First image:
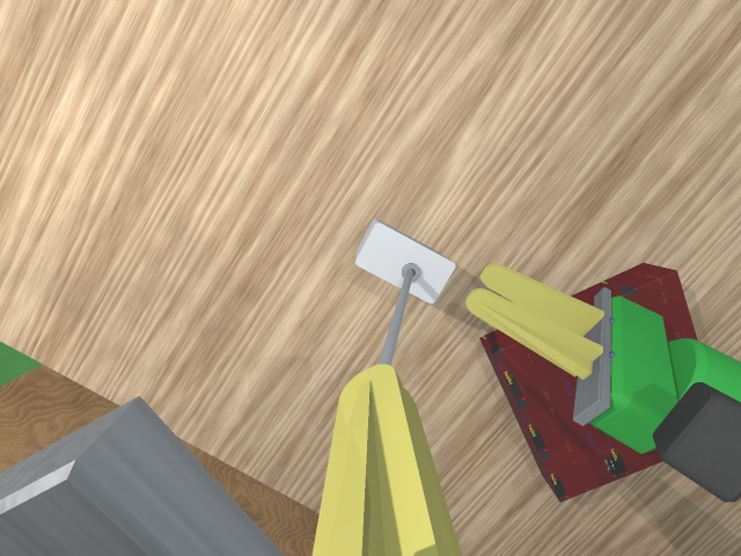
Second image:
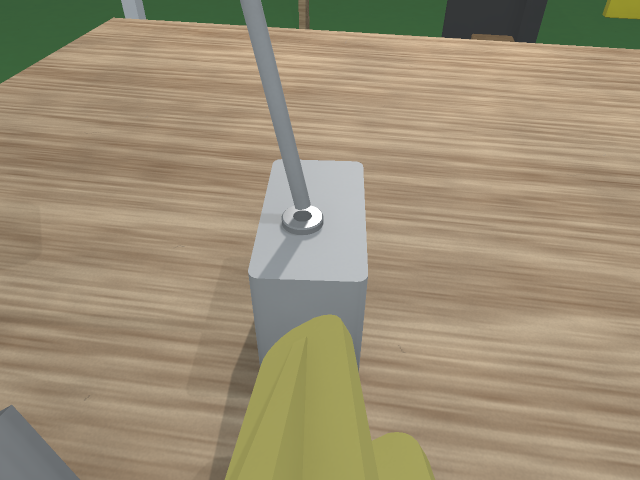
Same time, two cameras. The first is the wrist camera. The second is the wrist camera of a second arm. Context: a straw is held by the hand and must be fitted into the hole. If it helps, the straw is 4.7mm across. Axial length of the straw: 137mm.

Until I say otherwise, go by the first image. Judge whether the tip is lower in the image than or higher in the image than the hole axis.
Higher
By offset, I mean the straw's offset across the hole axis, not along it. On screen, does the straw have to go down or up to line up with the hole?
Down
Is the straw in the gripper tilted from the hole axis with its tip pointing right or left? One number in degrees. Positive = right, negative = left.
13
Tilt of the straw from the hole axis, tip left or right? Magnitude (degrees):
Right, 13°
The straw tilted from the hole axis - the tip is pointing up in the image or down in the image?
Up
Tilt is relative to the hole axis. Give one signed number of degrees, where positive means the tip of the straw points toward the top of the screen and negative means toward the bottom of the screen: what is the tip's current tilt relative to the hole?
7
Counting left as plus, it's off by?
1.3 mm
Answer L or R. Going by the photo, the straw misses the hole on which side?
L
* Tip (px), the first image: x=409, y=272
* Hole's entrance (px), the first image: x=411, y=272
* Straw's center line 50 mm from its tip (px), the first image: x=401, y=305
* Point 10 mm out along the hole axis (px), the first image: x=413, y=276
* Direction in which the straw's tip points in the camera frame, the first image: [0.21, -0.35, 0.91]
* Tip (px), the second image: x=302, y=205
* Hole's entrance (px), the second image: x=302, y=215
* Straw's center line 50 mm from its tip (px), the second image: x=255, y=21
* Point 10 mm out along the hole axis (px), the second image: x=301, y=187
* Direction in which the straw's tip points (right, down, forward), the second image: [0.20, 0.83, 0.51]
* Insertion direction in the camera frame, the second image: [-0.02, 0.77, 0.64]
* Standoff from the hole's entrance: 2.5 mm
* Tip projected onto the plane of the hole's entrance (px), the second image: x=303, y=212
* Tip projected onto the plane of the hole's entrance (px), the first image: x=409, y=271
